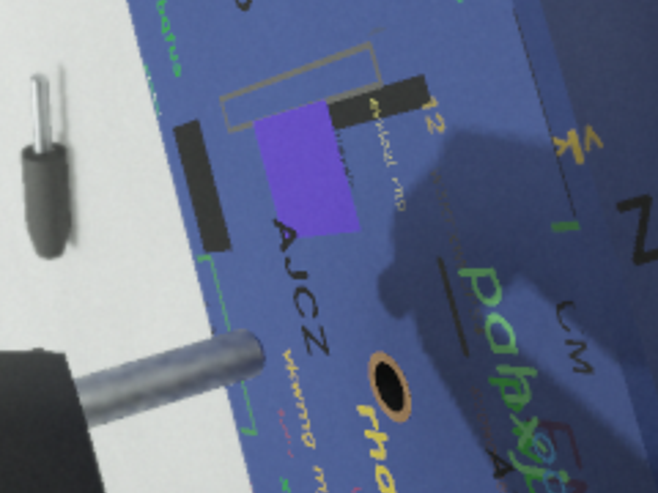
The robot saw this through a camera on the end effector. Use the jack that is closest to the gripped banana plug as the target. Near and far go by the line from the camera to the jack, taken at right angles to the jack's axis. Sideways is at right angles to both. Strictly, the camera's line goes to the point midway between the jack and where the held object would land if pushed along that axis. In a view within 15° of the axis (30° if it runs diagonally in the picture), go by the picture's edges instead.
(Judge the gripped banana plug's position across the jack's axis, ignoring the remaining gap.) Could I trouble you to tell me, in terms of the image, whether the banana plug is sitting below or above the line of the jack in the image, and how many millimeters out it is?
Above, 5.9 mm
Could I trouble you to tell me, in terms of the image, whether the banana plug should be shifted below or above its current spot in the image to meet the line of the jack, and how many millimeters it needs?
Below, 5.9 mm
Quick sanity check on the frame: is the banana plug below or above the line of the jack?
Above
